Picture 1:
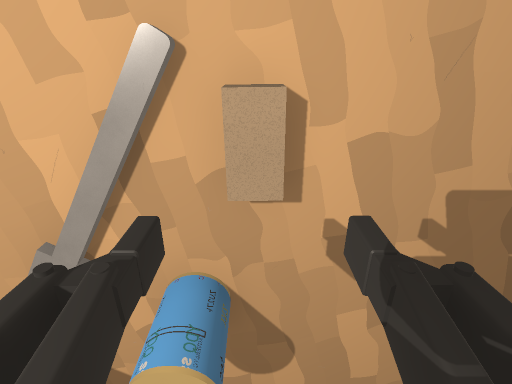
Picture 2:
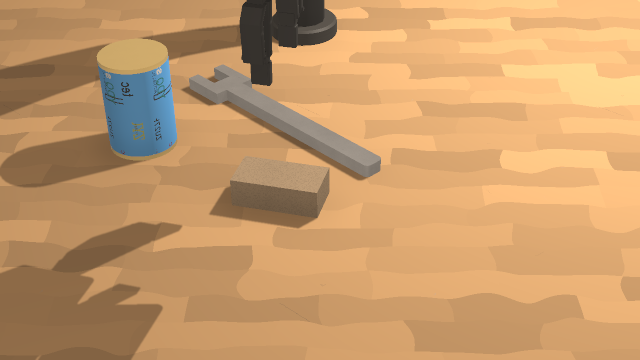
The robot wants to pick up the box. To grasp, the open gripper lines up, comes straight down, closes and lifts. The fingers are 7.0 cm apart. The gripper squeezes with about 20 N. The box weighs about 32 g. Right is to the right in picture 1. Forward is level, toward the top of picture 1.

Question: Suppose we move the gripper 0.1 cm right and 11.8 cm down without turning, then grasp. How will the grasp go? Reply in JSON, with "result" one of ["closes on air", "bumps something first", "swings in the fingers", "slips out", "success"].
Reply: {"result": "closes on air"}

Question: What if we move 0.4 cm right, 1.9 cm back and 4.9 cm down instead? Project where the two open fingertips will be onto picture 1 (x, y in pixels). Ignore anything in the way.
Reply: [200, 217] and [323, 217]

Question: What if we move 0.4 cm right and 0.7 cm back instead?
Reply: [176, 250] and [354, 250]

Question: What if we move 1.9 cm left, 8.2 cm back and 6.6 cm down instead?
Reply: [178, 283] and [277, 283]

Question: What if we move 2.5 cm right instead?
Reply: [228, 235] and [410, 235]

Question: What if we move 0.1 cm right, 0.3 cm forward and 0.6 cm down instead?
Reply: [168, 222] and [345, 221]

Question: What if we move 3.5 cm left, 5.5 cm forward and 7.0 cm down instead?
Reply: [120, 73] and [253, 73]

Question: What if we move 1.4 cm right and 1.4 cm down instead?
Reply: [204, 218] and [368, 218]

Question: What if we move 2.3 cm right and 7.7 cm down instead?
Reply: [235, 168] and [346, 168]
